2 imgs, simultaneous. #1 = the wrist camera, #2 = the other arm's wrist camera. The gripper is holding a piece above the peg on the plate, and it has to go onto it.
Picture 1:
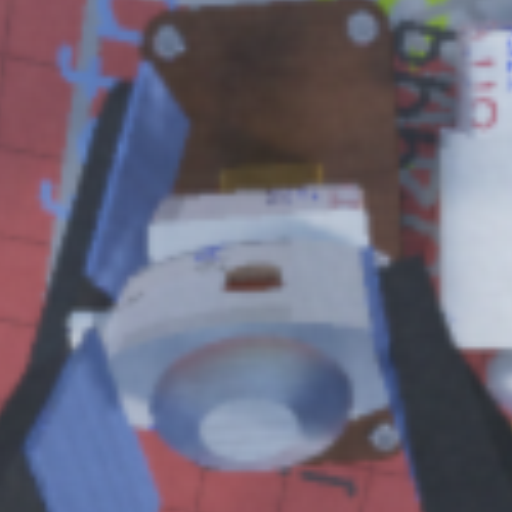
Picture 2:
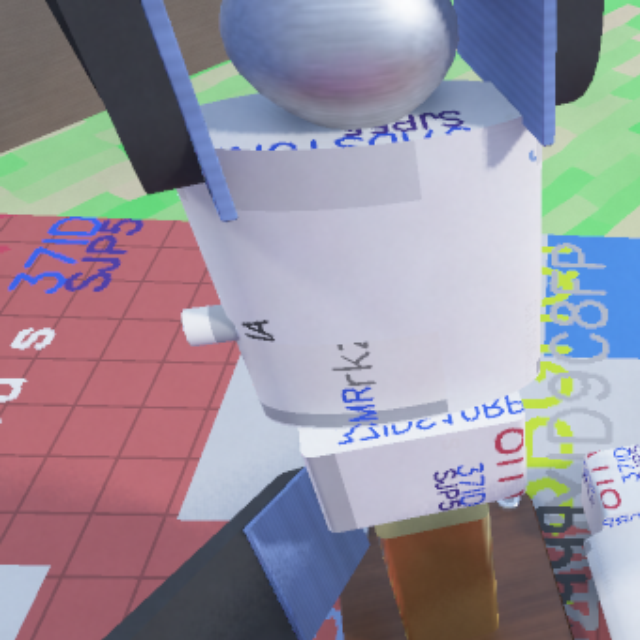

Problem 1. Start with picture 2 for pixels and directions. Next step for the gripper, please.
It's lined up and straight, so push it straight on.
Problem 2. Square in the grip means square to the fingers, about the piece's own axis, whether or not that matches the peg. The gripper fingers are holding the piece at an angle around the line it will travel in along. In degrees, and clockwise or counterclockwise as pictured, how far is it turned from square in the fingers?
12 degrees, clockwise
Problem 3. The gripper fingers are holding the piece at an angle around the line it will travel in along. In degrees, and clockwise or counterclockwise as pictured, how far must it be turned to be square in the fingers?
12 degrees, counterclockwise
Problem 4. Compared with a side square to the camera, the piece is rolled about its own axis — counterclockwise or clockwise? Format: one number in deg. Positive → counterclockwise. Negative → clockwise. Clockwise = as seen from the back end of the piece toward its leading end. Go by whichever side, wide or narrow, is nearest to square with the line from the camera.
1
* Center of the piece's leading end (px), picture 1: (264, 255)
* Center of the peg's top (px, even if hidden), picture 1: (267, 238)
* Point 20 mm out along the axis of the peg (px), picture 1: (264, 270)
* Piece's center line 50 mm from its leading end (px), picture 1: (255, 357)
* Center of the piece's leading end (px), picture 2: (421, 466)
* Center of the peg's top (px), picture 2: (431, 508)
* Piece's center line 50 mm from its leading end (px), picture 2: (370, 181)
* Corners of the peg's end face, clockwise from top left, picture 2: (371, 500), (481, 478), (491, 517), (377, 541)
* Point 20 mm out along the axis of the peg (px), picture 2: (416, 431)
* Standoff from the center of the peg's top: 11 mm
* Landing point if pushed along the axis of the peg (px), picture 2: (429, 508)
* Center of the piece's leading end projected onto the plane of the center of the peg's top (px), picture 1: (266, 237)
